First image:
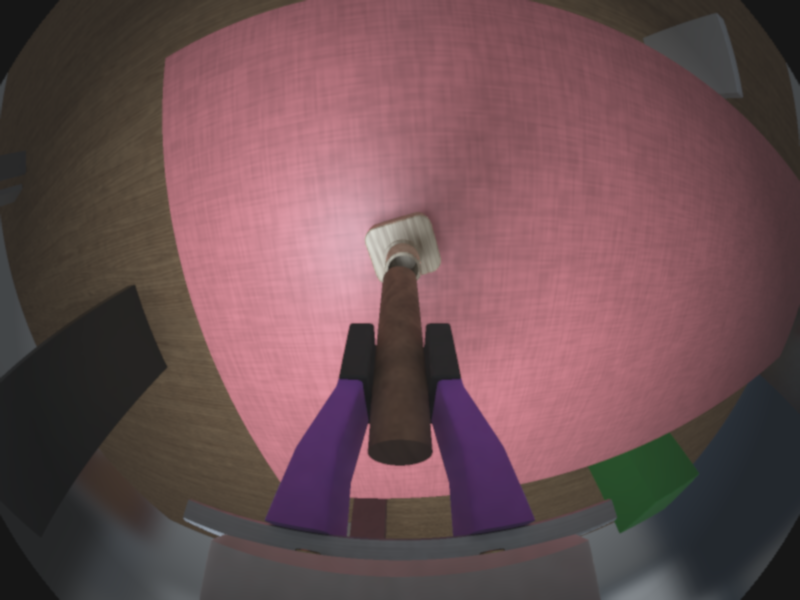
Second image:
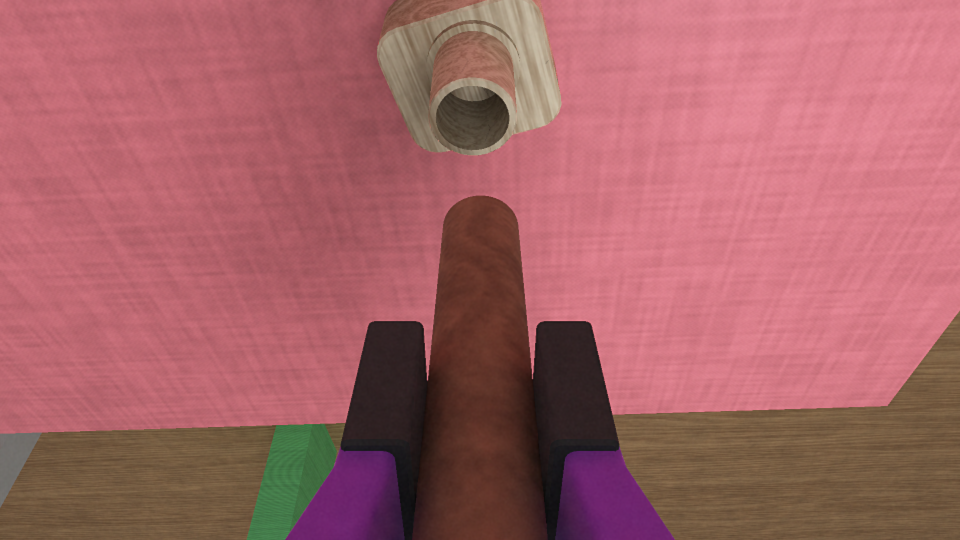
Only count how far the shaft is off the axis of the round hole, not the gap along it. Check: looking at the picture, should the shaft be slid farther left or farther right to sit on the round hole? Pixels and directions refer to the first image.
Farther right
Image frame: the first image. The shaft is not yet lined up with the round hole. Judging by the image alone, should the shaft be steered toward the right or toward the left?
Toward the right
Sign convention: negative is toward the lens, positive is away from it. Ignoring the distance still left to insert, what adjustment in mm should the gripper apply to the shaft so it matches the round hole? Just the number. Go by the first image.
5.6
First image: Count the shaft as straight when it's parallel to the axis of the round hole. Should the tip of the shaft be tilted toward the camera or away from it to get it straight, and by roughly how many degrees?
Away from the camera, 10°
